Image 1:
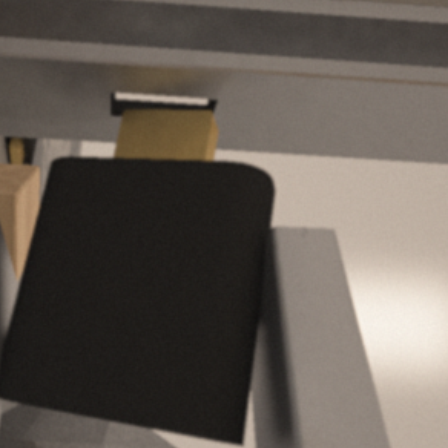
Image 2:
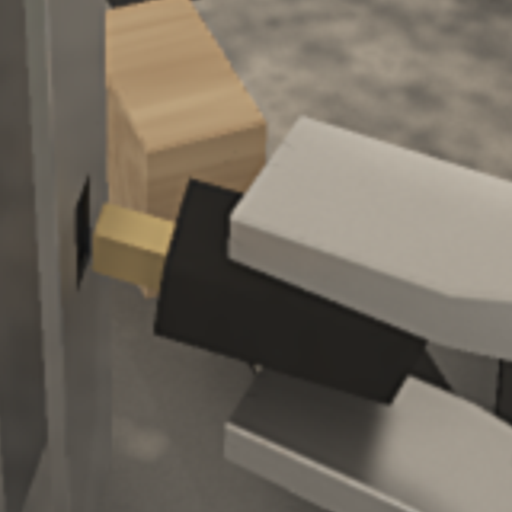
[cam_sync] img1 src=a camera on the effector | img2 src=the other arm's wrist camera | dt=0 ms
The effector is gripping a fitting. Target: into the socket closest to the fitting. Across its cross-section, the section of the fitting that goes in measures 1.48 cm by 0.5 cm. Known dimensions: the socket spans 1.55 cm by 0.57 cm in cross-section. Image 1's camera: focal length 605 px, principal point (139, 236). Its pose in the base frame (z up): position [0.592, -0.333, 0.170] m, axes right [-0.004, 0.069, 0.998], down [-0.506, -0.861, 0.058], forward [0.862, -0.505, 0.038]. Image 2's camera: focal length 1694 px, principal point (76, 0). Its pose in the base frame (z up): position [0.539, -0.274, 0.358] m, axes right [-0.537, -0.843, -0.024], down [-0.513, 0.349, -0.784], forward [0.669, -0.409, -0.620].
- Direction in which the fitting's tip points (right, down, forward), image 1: [0.19, -0.93, 0.31]
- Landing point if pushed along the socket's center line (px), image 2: (80, 233)
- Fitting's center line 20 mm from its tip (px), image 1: (148, 234)
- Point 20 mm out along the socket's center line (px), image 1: (158, 222)
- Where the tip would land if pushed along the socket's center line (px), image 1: (171, 103)
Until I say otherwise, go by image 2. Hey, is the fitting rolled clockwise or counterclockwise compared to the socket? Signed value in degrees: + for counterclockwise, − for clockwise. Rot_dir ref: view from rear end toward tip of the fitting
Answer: +20.6
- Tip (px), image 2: (97, 237)
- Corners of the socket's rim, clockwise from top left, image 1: (115, 95), (212, 102), (206, 119), (115, 113)
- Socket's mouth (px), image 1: (162, 108)
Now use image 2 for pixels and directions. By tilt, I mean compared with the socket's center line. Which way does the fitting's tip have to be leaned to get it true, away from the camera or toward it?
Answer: Away
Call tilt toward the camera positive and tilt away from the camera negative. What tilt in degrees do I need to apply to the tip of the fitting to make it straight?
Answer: -6.3°
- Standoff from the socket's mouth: 2.6 mm
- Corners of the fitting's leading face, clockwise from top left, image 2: (103, 203), (101, 240), (91, 269), (93, 233)
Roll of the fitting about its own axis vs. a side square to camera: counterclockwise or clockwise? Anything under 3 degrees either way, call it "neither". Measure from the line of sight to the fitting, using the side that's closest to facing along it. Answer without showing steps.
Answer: Clockwise
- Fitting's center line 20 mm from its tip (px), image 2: (230, 276)
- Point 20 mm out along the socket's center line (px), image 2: (216, 258)
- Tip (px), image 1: (171, 118)
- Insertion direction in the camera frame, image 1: [0.04, -0.95, 0.32]
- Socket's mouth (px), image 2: (83, 232)
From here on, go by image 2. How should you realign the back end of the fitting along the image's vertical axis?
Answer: Tilt it up
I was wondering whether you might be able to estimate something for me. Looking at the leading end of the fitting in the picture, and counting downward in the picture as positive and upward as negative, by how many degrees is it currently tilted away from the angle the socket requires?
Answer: -5.3°
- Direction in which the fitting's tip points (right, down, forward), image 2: [-0.95, -0.26, 0.14]
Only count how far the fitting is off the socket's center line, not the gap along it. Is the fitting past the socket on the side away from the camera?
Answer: No
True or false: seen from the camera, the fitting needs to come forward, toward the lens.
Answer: False
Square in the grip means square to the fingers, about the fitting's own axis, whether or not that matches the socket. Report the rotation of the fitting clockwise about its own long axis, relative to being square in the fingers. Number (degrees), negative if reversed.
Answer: -18.6
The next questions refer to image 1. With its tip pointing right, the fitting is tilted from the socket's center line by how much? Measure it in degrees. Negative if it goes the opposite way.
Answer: +8.2
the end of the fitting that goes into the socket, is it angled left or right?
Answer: right
